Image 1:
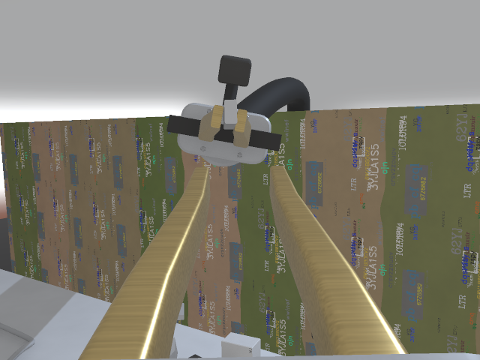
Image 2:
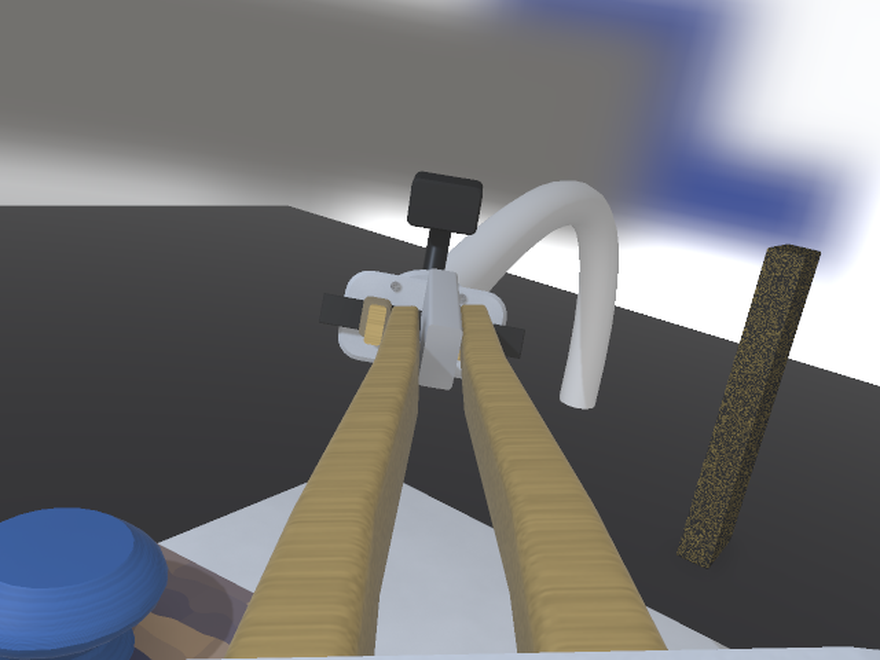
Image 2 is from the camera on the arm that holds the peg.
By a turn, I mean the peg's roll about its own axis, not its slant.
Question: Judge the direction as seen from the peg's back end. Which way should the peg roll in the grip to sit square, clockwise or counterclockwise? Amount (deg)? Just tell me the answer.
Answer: counterclockwise, 11.2°

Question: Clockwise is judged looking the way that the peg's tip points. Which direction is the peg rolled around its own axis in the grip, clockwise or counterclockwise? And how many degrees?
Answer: clockwise, 11.2°

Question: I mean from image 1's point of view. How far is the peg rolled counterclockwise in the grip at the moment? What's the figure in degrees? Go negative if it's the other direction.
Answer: 11.2
